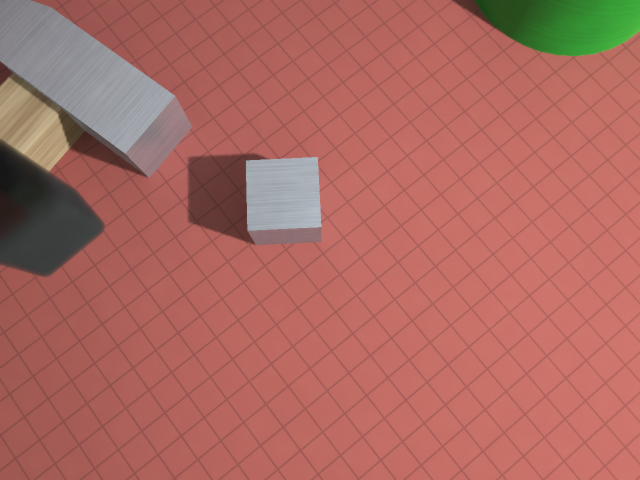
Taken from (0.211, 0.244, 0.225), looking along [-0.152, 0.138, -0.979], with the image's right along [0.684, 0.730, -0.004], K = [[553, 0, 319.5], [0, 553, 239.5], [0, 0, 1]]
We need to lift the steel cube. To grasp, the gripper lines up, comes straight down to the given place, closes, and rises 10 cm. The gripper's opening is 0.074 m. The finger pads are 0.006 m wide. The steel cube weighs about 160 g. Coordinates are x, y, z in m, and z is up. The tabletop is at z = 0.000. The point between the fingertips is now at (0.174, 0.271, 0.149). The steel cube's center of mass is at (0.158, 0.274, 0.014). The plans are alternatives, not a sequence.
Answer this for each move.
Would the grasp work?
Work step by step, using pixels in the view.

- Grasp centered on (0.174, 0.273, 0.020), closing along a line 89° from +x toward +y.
Open fingertips: (236, 295) and (381, 168)
Their height above the table: 0.020 m
Way in: clear.
The fingers overlap it by 0.007 m from their tips.
They meet a corner or a slope.
That's too steep for friction to hold.
Answer: No.

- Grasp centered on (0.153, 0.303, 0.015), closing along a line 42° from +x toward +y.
Open fingertips: (238, 138) and (421, 153)
Their height above the table: 0.015 m
Way in: clear.
Between the pads: nothing. They close 0.007 m to the side of it.
Answer: No.

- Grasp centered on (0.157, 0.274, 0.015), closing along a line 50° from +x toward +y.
Open fingertips: (190, 205) and (377, 194)
Their height above the table: 0.015 m
Way in: clear.
The fingers overlap it by 0.013 m from their tips.
Width at the pads: 0.026 m
Once gripped, the pads press on it head-on.
Weight: about 160 g
Center of mass: (285, 203), 0.001 m horizontally from the middle of where it's gripped
The pads can hold that.
Answer: Yes.

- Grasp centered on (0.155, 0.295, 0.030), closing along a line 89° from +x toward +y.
Open fingertips: (242, 212) and (389, 86)
Their height above the table: 0.030 m
Way in: clear.
Between the pads: nothing. They close 0.003 m short of it.
Answer: No.

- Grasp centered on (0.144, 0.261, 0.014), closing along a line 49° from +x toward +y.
Open fingertips: (142, 201) and (329, 195)
Their height above the table: 0.014 m
Way in: clear.
The fingers overlap it by 0.013 m from their tips.
Width at the pads: 0.026 m
Once gripped, the pads press on it head-on.
Weight: about 160 g
Center of mass: (285, 203), 0.003 m horizontally from the middle of where it's gripped
The pads can hold that.
Answer: Yes.

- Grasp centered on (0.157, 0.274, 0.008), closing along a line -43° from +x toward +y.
Open fingertips: (284, 120) and (282, 295)
Their height above the table: 0.008 m
Way in: clear.
The fingers overlap it by 0.020 m from their tips.
Width at the pads: 0.026 m
Once gripped, the pads press on it head-on.
Weight: about 160 g
Center of mass: (285, 203), 0.001 m horizontally from the middle of where it's gripped
The pads can hold that.
Answer: Yes.
